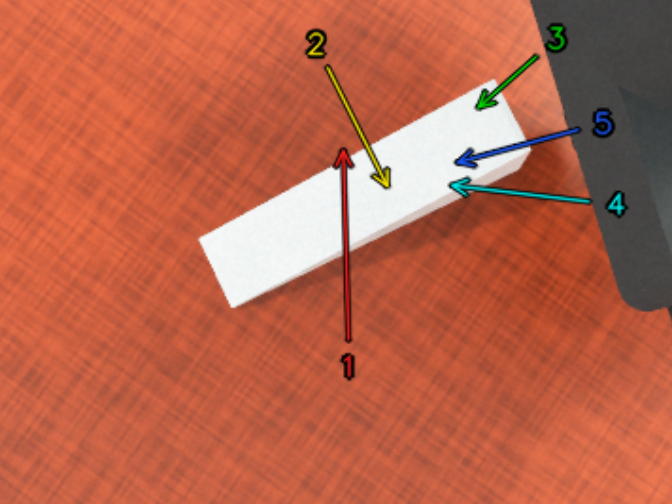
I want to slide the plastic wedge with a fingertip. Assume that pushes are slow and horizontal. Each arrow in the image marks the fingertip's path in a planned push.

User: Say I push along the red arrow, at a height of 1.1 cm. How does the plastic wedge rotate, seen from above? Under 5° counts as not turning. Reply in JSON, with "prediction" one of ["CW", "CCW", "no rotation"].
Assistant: {"prediction": "CW"}

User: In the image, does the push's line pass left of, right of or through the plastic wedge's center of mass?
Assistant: Left of it

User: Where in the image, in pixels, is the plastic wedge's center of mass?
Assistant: [399, 179]

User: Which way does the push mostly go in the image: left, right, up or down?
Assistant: up

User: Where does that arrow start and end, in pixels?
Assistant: From [348, 340] to [343, 151]
